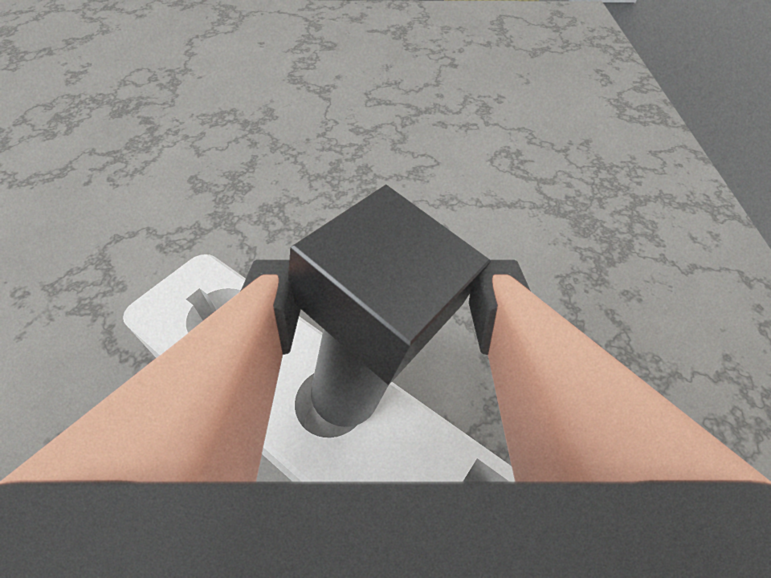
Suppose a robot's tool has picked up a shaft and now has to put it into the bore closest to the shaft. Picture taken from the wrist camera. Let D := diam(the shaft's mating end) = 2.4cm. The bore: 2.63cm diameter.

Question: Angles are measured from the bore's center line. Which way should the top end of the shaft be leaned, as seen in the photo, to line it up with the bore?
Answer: Left
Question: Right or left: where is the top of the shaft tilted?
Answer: right
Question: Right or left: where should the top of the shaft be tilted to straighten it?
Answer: left
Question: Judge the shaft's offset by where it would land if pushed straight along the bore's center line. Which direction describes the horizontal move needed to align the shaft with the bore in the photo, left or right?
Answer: Left
